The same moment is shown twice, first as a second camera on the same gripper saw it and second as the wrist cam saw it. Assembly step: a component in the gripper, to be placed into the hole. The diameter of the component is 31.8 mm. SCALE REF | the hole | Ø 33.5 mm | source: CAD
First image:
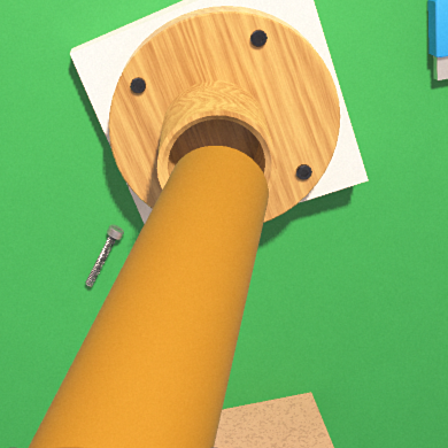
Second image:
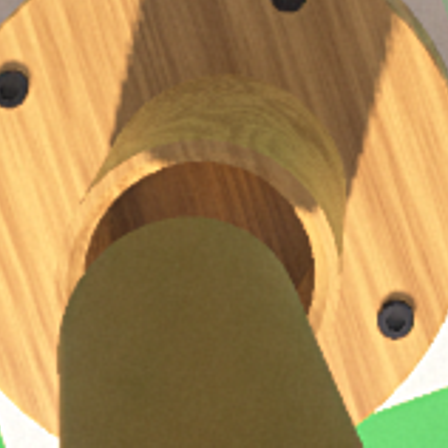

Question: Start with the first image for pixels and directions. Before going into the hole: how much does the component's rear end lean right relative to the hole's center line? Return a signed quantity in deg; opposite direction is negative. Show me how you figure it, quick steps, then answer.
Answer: Tip at (217, 192)
50 mm back along its center line: (187, 274)
If it were straight, that would be at (223, 268)
The difference has a component of 35.9 px left
At about 3.93 px/mm, that's 35.9 / 3.93 = 9.1 mm
Its rear end leans asin(9.1 / 50) = 10° that way, so its tip points right
Final answer: -10

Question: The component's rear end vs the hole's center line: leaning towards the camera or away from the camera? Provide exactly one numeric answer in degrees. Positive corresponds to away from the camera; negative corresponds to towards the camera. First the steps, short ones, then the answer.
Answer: Tip at (217, 192)
50 mm back along its center line: (187, 274)
If it were straight, that would be at (223, 268)
The difference has a component of 5.4 px away from the camera
At about 3.41 px/mm, that's 5.4 / 3.41 = 1.6 mm
Its rear end leans asin(1.6 / 50) = 2° that way, so its tip points towards the camera
Final answer: 2
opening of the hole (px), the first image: (216, 167)
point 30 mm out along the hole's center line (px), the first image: (218, 202)
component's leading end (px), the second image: (181, 340)
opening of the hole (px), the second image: (197, 282)
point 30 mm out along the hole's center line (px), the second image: (172, 365)
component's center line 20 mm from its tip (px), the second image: (193, 395)
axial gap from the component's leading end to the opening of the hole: 21.9 mm
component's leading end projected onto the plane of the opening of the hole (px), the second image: (199, 282)
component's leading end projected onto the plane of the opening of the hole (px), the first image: (215, 167)
